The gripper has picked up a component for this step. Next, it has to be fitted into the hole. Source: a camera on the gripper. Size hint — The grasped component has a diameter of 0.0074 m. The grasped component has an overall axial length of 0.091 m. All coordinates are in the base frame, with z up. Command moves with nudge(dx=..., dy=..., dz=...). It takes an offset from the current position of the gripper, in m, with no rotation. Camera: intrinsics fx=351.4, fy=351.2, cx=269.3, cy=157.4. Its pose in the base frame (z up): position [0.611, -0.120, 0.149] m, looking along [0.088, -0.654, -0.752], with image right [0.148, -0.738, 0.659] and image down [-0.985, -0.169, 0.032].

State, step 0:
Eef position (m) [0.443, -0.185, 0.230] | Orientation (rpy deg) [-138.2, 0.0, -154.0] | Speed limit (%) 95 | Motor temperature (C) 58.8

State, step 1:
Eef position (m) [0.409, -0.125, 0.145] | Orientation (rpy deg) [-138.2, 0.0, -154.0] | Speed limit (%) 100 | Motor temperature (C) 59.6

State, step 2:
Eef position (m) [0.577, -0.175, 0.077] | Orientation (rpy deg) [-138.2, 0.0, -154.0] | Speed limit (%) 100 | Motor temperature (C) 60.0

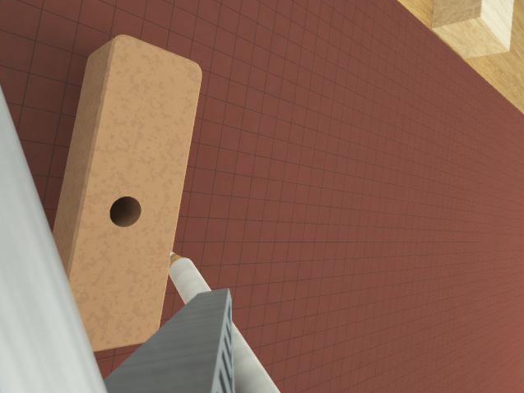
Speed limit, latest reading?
100%

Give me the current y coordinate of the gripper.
-0.175

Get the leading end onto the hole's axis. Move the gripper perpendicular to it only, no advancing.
nudge(dx=0.010, dy=0.010, dz=0.000)
